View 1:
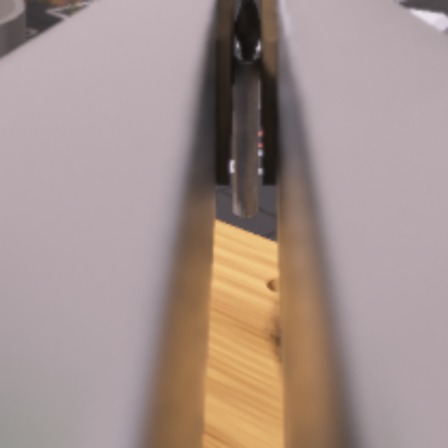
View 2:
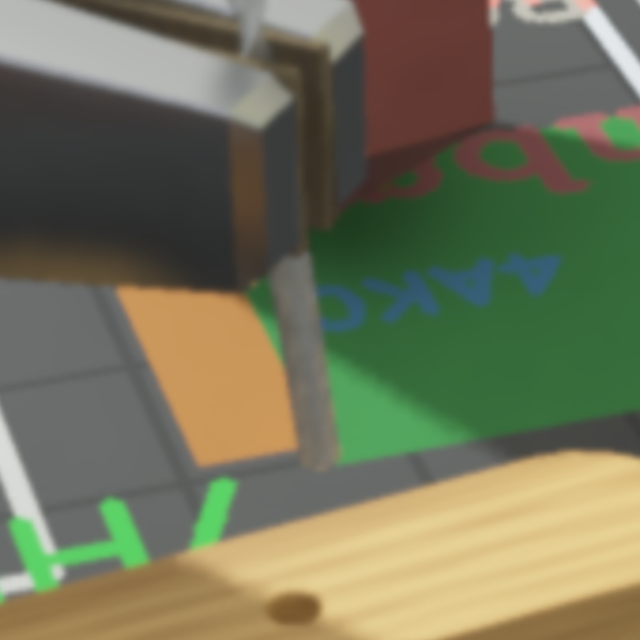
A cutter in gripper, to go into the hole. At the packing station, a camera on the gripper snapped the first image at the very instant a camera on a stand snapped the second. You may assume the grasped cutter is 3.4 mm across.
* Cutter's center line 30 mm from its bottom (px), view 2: (265, 122)
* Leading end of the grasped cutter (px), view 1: (245, 212)
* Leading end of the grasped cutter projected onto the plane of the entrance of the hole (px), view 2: (324, 571)
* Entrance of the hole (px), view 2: (294, 607)
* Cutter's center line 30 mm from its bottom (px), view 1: (247, 8)
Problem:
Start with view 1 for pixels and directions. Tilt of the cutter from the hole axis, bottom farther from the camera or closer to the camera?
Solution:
Farther
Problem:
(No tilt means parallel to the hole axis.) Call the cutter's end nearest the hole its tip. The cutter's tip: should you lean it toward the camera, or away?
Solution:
toward
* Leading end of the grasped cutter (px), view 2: (320, 460)
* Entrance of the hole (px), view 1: (283, 283)
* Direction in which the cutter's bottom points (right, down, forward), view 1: [-0.01, 0.91, 0.41]
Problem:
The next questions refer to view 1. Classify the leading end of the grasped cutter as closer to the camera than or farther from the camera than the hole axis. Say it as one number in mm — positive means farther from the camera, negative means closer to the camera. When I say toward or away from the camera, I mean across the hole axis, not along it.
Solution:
-0.2
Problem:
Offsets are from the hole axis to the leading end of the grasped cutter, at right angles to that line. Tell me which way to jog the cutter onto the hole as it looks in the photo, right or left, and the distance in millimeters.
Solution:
Right, 5.4 millimeters
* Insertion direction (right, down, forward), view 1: [-0.01, 0.96, 0.29]
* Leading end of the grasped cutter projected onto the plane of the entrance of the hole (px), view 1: (244, 283)
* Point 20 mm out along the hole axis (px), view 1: (286, 150)
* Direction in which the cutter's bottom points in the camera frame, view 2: [0.13, 0.81, 0.56]
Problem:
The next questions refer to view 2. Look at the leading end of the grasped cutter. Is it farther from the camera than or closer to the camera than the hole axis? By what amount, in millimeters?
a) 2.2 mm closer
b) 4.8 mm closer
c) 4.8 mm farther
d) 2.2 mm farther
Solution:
c
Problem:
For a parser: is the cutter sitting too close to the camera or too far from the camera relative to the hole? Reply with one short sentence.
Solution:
It is too far from the camera.
